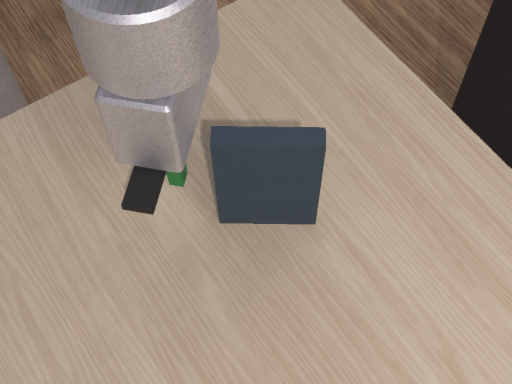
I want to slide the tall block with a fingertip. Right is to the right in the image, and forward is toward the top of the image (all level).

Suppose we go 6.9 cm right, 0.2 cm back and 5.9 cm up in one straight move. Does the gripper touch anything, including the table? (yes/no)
yes
